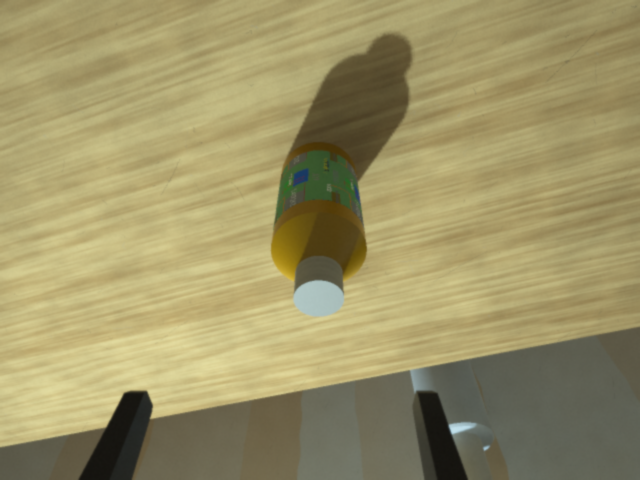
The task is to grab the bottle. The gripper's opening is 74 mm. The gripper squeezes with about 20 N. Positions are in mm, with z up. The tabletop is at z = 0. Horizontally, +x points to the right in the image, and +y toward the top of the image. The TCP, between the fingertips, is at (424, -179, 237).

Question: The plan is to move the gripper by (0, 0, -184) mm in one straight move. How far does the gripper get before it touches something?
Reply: All the way
